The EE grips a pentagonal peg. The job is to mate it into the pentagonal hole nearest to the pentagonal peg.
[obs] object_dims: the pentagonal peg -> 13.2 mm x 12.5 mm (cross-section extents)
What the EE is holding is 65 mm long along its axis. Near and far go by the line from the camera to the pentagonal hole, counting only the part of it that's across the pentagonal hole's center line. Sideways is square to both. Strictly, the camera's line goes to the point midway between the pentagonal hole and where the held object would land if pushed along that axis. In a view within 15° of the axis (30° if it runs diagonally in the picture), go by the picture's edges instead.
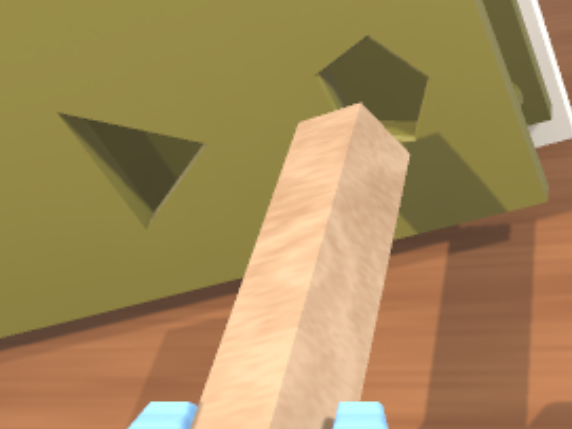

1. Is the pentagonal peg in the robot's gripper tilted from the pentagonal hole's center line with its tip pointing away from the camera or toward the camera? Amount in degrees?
0°
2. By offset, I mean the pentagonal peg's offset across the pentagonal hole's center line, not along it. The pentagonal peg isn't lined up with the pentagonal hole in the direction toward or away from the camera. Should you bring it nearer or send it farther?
Nearer
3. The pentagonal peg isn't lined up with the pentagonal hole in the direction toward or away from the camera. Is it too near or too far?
Too far
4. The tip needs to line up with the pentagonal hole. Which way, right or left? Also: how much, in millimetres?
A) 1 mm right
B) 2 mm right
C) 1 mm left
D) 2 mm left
A
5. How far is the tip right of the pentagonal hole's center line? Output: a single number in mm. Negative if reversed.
-1
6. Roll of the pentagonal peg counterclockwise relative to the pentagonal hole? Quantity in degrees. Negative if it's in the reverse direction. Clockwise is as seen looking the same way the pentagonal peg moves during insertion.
-16
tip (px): (352,154)
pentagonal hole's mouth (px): (376,95)
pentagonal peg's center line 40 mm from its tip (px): (287,390)
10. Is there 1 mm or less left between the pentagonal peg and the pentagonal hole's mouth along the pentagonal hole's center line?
no
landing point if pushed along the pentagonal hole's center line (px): (366,106)
